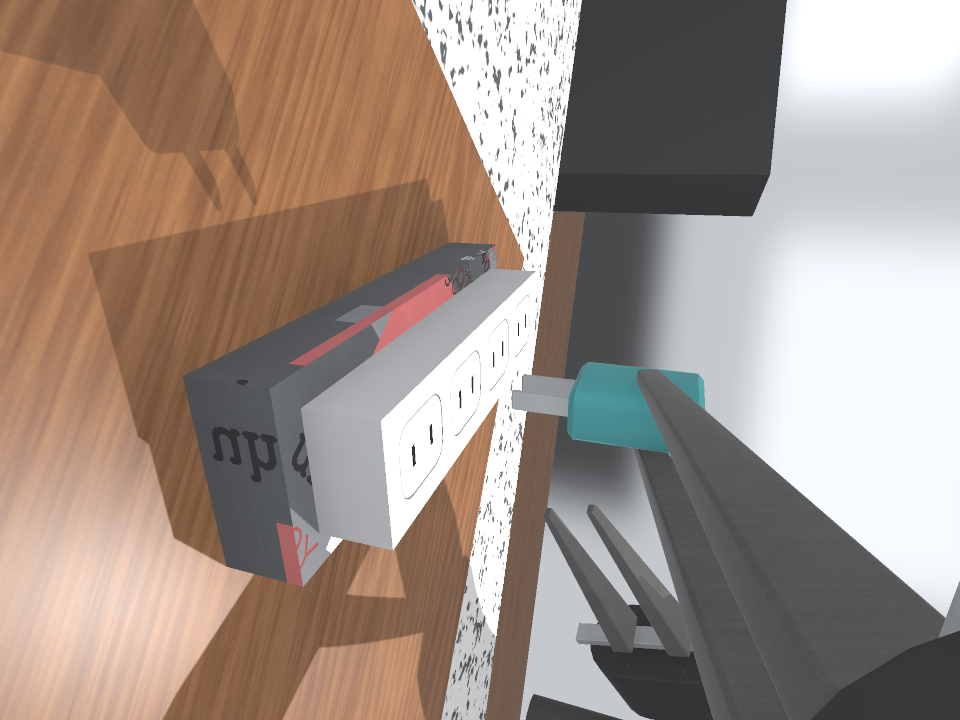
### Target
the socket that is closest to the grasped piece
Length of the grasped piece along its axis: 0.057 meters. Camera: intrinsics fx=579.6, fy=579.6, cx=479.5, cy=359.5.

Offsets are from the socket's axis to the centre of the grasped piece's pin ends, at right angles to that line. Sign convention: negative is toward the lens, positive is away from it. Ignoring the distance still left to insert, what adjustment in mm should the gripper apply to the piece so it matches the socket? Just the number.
10.3
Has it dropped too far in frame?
No
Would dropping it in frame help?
Yes
